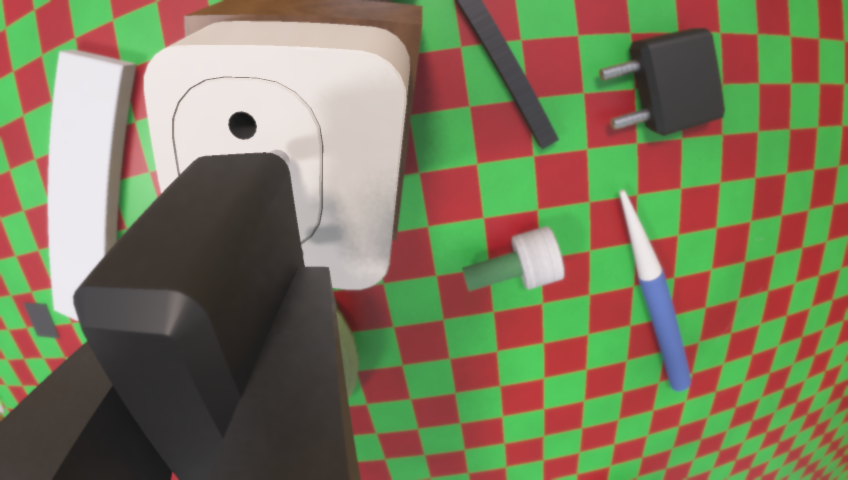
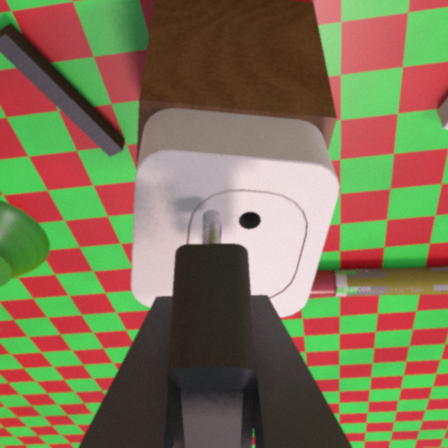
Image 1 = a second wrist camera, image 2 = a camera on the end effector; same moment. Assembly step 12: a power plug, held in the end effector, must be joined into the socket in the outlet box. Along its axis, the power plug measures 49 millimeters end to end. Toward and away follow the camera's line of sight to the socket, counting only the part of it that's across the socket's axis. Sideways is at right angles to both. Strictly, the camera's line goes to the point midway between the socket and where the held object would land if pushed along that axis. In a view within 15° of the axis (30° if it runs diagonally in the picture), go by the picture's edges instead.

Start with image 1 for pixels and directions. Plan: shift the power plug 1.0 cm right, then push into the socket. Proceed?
Not yet. That move goes the wrong way. Swing the power plug's rear end 2° right and 4° farther from the camera, pivoting on its leading end. Roll it 7° clockwise, as seen from its rear end. Move the power plug 1.0 cm left. Then slide it straight in.
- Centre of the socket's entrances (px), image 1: (245, 172)
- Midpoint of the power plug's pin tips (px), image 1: (286, 208)
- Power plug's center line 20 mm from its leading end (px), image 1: (254, 273)
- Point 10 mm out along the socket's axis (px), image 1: (227, 200)
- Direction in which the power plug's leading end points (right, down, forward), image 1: [-0.01, -0.53, 0.85]
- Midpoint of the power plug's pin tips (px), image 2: (212, 244)
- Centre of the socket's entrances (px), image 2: (244, 249)
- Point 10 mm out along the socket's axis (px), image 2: (246, 276)
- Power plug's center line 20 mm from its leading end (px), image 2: (212, 308)
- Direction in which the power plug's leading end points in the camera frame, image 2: [0.01, -0.64, 0.77]
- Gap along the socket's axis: 0.4 cm
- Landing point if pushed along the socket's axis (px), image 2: (212, 233)
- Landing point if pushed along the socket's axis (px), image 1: (291, 196)

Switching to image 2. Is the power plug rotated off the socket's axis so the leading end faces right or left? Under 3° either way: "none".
none

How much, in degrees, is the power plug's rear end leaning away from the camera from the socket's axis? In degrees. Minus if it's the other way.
4
